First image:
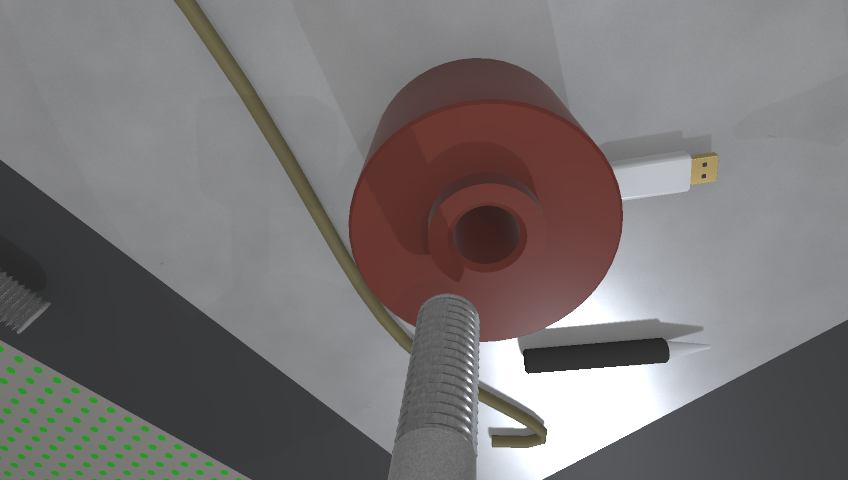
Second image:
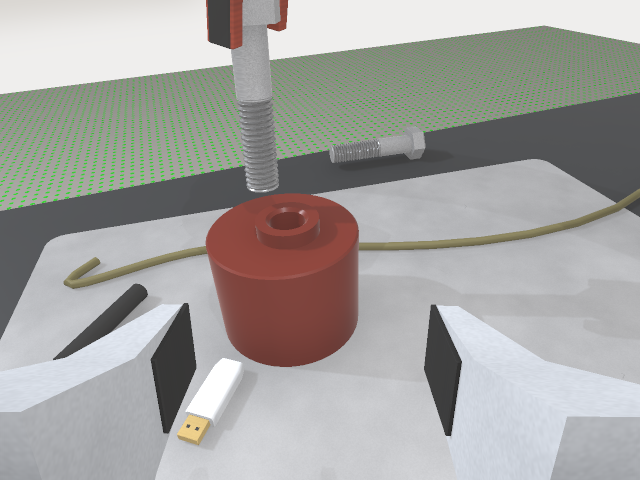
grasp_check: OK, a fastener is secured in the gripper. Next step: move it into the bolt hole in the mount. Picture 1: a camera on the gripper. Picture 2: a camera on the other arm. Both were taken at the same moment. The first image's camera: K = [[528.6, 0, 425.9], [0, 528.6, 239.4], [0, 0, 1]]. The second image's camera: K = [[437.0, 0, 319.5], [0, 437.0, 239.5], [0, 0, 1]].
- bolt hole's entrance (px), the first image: x=487, y=238
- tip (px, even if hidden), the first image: x=448, y=317
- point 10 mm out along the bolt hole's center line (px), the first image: x=489, y=254
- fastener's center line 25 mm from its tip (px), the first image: x=443, y=373
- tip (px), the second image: x=263, y=186
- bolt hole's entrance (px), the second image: x=287, y=218
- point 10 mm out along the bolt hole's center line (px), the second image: x=285, y=203
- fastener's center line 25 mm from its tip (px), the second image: x=259, y=146
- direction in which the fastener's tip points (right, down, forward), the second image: [0.02, 0.86, 0.51]
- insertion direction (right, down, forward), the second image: [0.05, 0.82, 0.57]
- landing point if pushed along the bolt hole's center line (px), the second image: x=265, y=201
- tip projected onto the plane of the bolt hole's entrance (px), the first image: x=448, y=299
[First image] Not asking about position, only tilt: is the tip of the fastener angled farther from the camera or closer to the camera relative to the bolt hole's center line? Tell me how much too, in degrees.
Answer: 0°
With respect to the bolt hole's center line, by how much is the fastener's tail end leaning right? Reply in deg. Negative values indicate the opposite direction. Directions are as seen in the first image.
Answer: -4
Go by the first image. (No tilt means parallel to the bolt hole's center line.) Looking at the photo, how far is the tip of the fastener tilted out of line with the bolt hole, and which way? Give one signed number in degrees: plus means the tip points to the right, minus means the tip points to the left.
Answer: 4°
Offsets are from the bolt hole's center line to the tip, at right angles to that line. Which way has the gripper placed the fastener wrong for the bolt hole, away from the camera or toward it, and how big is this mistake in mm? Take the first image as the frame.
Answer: Away from the camera, 22 mm.
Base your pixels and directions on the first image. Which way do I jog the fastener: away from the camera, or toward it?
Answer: toward
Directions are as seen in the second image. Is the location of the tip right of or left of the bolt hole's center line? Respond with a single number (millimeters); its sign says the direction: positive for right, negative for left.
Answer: -12
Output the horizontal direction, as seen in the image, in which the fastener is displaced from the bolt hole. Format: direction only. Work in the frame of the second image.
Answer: left
